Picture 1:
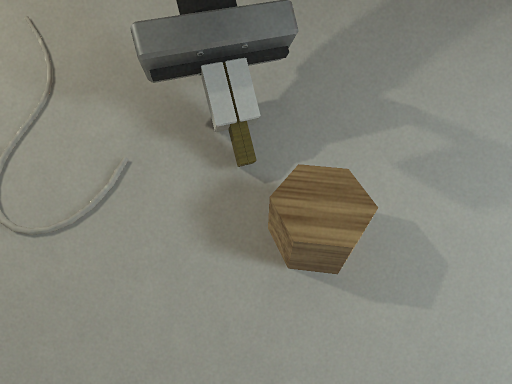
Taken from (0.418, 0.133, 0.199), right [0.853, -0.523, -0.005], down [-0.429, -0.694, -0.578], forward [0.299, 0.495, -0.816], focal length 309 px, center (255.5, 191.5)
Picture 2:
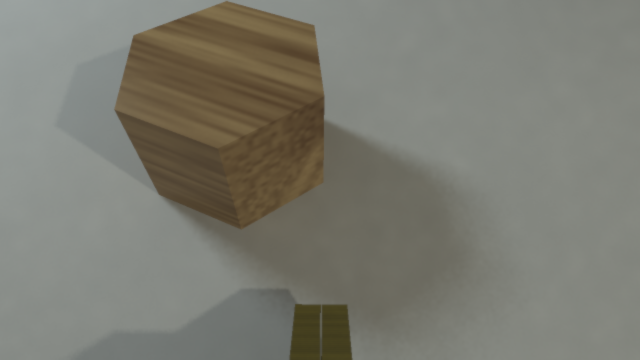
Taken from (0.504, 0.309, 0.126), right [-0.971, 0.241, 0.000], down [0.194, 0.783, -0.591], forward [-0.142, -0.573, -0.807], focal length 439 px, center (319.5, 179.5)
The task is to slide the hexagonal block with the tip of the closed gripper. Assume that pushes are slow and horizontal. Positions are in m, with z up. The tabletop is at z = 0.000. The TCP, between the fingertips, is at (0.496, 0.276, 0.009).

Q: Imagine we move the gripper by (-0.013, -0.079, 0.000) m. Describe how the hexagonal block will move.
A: It slides, and turns counterclockwise by about 40° (seen from above).
